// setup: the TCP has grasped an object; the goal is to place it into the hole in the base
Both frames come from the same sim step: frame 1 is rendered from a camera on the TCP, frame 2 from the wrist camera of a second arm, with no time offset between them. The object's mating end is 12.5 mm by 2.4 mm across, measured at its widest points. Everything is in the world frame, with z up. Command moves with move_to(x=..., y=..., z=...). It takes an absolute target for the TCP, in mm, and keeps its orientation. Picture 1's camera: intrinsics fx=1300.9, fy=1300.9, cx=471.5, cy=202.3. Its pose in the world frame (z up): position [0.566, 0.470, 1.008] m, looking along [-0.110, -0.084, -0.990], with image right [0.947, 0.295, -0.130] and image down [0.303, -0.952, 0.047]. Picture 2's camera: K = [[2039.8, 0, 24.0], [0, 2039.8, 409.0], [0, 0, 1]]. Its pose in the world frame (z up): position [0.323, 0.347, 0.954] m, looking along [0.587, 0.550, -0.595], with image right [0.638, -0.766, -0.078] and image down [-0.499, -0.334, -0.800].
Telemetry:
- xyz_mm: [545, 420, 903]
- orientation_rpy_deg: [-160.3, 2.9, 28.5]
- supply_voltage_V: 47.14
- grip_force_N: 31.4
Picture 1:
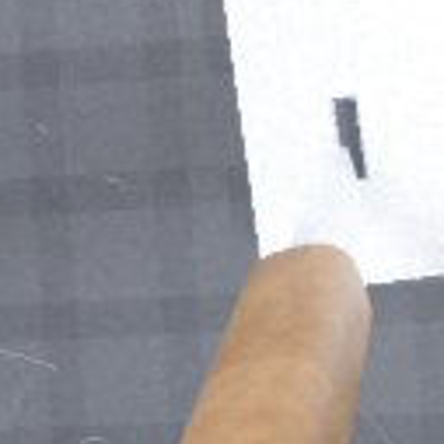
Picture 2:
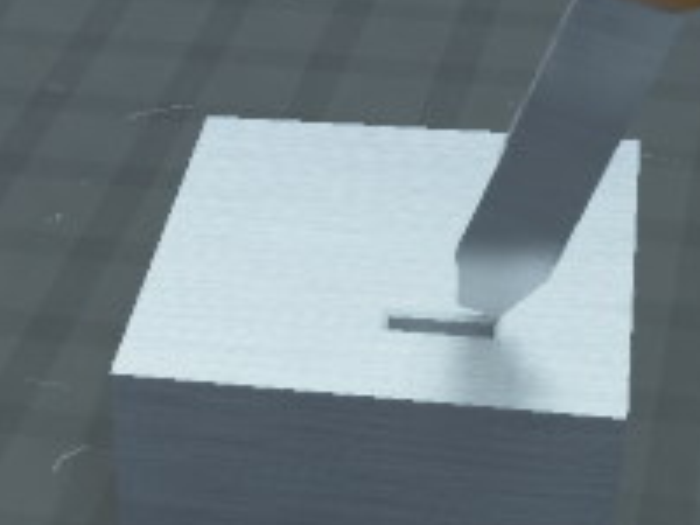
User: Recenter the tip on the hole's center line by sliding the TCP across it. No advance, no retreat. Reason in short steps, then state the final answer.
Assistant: Now at [545, 420, 903]
Move by [-2, 4, 0]
x: 545 - 2 = 543
y: 420 + 4 = 424
z: 903 + 0 = 903
Final answer: move_to(x=543, y=424, z=903)
